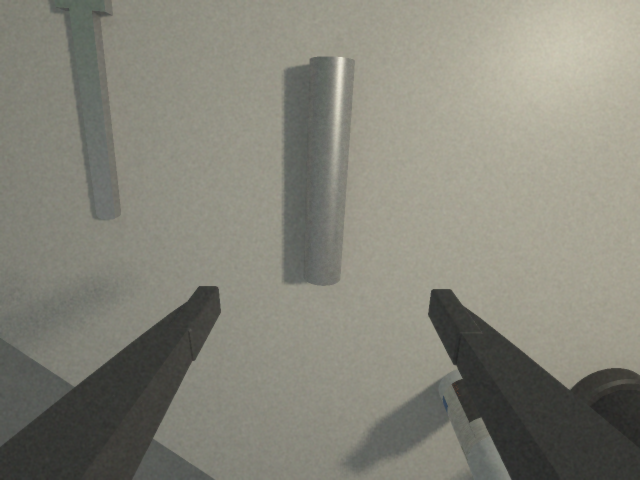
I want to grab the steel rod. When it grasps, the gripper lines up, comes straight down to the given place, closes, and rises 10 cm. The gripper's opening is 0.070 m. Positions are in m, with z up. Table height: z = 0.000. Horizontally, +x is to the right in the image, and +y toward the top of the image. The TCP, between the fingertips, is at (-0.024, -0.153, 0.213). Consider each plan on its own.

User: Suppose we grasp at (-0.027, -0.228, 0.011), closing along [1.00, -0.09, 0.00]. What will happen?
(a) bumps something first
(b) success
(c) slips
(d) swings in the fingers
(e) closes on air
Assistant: d

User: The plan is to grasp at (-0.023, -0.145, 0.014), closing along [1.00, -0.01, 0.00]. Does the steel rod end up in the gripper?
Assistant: Yes
